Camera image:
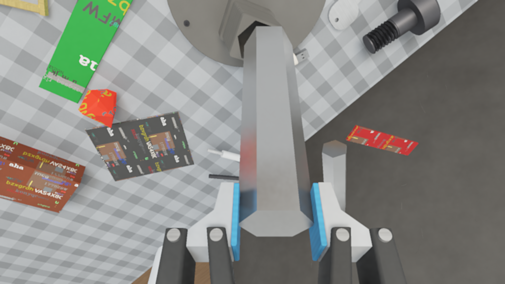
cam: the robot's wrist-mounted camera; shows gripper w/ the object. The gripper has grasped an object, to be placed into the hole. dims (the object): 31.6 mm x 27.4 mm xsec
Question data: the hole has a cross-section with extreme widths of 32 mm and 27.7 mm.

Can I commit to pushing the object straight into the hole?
No. Tilt the object's tail end 13 degrees right and 14 degrees up in the image, pivoting on its tip. Turn it 24 degrees clockwise, as seen from its tail end. Shift the object 2 mm left and 5 mm down in the image. Then slide it straight in.
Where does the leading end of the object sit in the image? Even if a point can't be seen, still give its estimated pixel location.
(268, 45)
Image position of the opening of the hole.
(258, 43)
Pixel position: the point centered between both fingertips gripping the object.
(274, 193)
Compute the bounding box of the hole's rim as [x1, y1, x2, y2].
[238, 21, 277, 63]
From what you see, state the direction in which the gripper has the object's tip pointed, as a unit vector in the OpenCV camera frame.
[0.00, -0.80, 0.60]
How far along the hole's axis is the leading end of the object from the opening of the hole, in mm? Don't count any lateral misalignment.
19 mm
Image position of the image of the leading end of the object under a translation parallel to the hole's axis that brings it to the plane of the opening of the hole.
(261, 36)
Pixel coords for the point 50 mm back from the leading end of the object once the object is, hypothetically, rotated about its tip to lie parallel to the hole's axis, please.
(292, 79)
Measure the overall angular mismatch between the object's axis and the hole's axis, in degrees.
19 degrees
